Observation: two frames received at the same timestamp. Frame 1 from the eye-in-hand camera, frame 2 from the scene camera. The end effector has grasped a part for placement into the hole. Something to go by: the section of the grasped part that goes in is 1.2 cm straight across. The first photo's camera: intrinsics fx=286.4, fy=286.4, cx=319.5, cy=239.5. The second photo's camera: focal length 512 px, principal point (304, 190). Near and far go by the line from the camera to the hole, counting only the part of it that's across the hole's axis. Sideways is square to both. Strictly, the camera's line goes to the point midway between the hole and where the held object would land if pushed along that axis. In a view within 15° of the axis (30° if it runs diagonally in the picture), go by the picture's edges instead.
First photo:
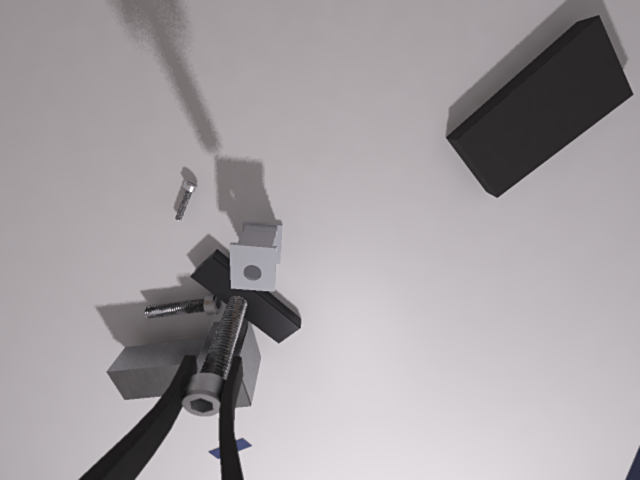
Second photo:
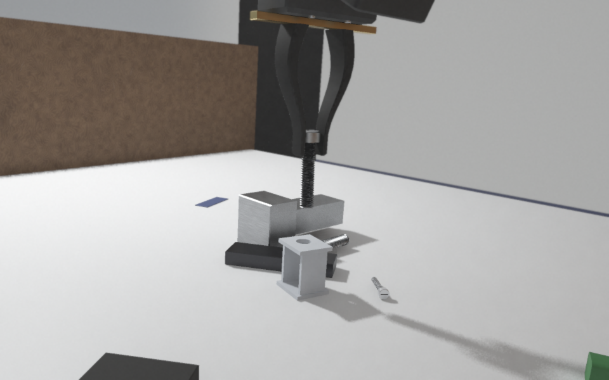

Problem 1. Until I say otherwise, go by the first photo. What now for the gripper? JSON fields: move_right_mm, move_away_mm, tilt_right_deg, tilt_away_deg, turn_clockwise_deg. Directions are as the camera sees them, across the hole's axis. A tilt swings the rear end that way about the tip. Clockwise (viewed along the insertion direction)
{"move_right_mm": 2.1, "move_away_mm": -5.0, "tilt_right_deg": -1, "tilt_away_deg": -3, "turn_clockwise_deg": 0}
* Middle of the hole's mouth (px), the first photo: (252, 272)
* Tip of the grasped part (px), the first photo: (237, 303)
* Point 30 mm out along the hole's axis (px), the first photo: (242, 299)
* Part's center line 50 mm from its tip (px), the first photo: (212, 375)
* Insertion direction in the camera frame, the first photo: [-0.02, -0.44, 0.90]
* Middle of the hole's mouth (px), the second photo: (303, 241)
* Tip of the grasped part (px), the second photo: (306, 207)
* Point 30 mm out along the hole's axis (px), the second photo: (305, 207)
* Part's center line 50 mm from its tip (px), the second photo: (308, 148)
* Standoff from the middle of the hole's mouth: 28.7 mm
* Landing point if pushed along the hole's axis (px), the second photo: (304, 239)
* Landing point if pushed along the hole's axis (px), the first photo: (247, 277)
